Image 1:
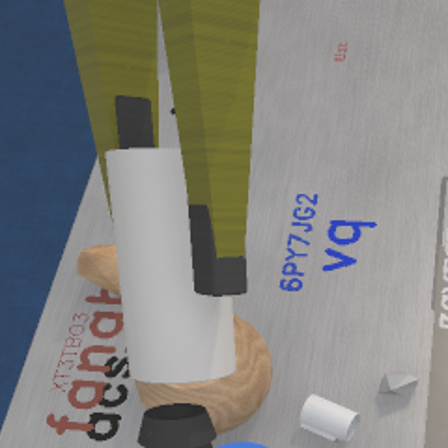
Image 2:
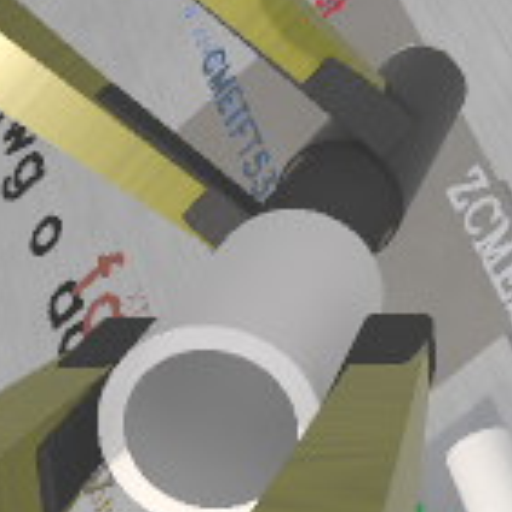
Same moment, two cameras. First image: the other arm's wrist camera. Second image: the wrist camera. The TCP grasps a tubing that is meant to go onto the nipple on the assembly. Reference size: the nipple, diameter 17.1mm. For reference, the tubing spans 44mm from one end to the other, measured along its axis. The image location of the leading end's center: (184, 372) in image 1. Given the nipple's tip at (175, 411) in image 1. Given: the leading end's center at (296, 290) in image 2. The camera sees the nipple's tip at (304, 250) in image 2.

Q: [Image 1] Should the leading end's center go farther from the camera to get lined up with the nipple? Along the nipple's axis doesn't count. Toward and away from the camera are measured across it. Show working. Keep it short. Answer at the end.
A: Image 1: leading end at (184, 372), nipple at (175, 411)
Image 2: leading end at (296, 290), nipple at (304, 250)
Let g be the gap along the axis, d the offset away from image 1's camera, and s the offset to the right in image 1
s ≈ 2.5 mm
In image 1 it looks 8.2 mm out along the axis: 0.96 g + 0.26 d = 8.2
In image 2 it looks 2.3 mm across the axis (right is positive): 0.99 d + 0.13 s = 2.3
Solving: g = 8.0 mm, d = 2.0 mm
So: no
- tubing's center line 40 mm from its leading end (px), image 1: (167, 176)
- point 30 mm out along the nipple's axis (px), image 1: (163, 269)
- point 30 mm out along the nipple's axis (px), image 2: (249, 325)
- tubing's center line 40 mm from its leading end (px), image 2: (221, 413)
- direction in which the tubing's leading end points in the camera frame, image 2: [-0.02, -0.26, 0.97]
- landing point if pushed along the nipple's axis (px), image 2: (309, 272)
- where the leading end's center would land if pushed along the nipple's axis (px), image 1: (186, 408)
